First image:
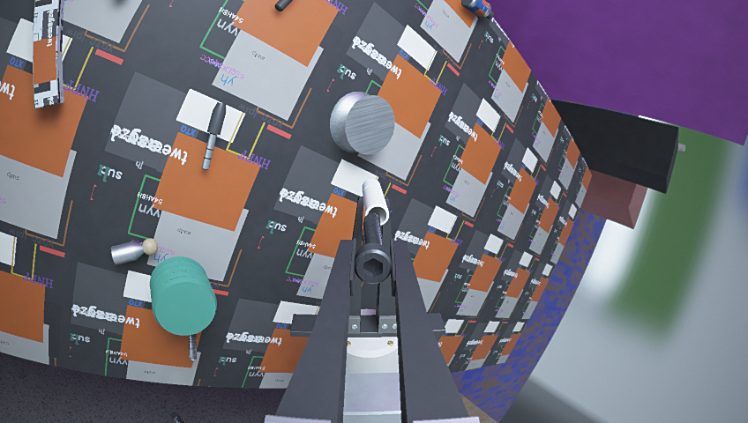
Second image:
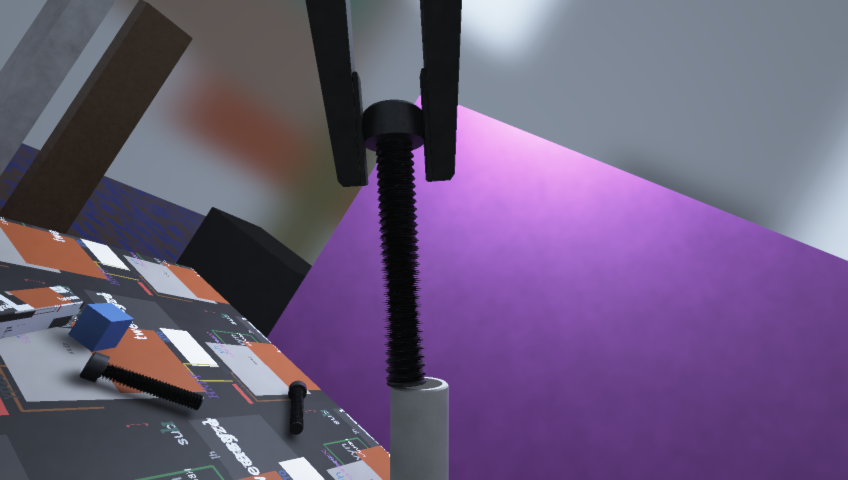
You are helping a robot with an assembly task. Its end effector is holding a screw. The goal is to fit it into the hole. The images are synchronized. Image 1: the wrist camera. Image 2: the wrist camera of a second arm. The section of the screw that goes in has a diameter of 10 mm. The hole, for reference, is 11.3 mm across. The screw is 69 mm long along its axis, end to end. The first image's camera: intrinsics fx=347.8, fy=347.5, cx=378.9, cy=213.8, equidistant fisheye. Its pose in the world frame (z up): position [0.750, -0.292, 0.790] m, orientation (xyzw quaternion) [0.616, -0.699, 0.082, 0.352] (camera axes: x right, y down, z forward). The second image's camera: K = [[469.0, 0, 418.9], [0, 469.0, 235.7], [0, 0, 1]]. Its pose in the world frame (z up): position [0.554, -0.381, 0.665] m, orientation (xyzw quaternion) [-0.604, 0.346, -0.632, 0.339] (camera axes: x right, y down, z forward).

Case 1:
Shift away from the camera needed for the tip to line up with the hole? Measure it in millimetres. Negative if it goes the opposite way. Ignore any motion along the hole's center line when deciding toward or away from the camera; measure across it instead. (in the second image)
3.1

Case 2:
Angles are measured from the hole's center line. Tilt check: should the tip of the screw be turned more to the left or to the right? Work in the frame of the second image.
left

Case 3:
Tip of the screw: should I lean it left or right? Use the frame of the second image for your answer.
Left.

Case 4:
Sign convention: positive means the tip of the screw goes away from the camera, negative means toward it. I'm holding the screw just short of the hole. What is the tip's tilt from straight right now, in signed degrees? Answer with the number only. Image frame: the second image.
-5

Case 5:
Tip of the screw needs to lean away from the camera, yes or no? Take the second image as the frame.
Yes

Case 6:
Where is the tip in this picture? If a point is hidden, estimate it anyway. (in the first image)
[372, 220]

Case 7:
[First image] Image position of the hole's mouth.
[377, 215]

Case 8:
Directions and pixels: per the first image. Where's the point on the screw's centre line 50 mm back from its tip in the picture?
[372, 251]

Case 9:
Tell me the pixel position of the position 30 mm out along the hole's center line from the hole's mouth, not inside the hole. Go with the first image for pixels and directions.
[381, 235]

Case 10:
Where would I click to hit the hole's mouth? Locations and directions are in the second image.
[419, 383]

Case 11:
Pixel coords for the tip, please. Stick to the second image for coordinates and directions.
[406, 384]

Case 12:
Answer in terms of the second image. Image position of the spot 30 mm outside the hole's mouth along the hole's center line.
[419, 260]

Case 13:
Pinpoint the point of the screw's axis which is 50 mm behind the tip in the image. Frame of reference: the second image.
[396, 180]

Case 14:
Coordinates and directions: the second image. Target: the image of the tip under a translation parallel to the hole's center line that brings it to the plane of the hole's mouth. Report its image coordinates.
[406, 386]

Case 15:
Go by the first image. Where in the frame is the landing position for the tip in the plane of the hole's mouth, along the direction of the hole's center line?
[371, 220]

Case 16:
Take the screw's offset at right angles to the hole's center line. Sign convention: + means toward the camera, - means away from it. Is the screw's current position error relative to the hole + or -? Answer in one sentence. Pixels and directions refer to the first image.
The error is -.

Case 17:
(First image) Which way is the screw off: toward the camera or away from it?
Away from the camera, 2.4 mm.
